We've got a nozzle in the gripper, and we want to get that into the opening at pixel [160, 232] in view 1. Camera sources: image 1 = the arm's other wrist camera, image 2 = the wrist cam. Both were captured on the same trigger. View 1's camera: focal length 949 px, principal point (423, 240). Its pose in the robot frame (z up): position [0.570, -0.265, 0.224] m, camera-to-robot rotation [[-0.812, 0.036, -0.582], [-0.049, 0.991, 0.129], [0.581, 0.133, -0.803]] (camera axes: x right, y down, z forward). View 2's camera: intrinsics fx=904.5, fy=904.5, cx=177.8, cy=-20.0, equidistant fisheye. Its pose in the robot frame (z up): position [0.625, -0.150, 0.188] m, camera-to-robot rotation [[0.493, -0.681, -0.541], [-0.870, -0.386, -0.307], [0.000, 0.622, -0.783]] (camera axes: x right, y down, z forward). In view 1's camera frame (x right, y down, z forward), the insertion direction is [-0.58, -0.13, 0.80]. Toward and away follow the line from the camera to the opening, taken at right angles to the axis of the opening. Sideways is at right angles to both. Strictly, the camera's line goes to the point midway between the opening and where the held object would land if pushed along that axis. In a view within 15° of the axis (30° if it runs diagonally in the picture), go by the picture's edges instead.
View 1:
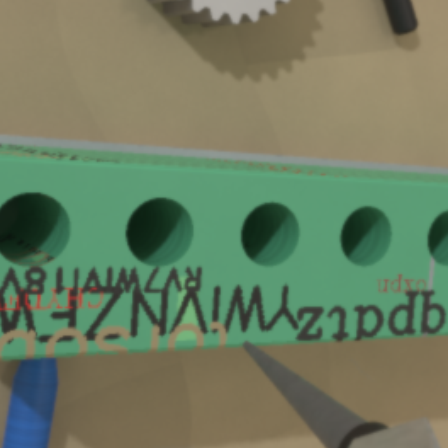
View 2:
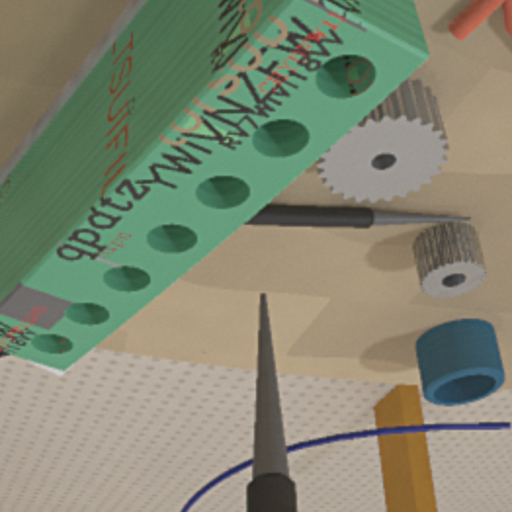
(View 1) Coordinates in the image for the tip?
(246, 344)
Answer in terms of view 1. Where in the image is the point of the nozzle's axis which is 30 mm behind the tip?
(335, 425)
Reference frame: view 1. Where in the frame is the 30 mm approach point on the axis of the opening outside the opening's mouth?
(229, 256)
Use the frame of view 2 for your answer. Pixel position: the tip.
(263, 294)
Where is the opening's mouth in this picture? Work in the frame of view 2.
(280, 138)
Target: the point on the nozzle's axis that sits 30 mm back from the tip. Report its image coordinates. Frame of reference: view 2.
(269, 441)
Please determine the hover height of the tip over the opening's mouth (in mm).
44.4 mm
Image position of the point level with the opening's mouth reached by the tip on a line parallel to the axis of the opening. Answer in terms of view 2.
(249, 113)
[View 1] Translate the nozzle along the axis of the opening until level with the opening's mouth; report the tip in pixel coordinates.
(140, 290)
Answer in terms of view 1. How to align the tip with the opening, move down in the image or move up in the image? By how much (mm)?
Up, 10.9 mm
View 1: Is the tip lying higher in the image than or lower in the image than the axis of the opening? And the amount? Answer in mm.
Lower, 10.9 mm
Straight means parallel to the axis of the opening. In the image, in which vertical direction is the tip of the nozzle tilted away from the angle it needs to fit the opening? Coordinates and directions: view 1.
Up
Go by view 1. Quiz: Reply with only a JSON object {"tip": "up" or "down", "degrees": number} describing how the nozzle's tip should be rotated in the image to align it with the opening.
{"tip": "down", "degrees": 6.6}
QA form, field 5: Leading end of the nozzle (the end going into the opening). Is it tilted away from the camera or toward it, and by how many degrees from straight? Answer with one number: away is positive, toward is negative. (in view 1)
2.6°
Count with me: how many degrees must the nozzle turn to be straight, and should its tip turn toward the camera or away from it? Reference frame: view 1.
2.6 degrees, toward the camera.
